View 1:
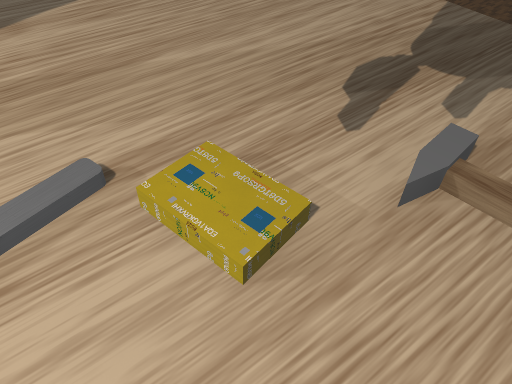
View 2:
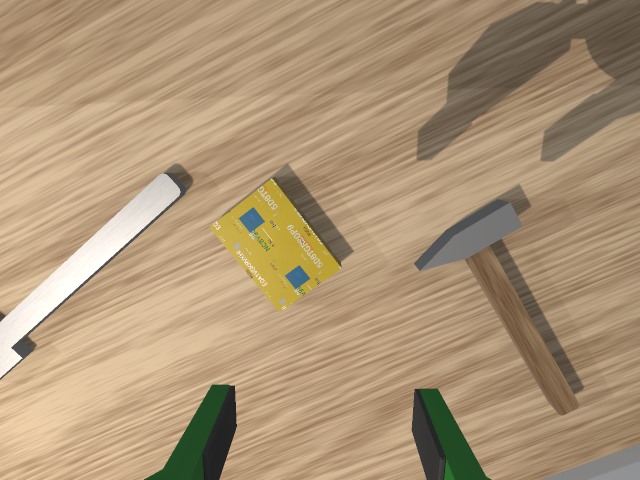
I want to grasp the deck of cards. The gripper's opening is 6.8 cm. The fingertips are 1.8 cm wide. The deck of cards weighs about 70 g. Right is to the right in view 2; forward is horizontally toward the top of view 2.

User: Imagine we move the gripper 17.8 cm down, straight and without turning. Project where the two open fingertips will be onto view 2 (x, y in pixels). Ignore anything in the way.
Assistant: (285, 269) and (366, 270)

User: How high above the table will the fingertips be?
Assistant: -1.2 cm

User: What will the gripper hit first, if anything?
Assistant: The deck of cards
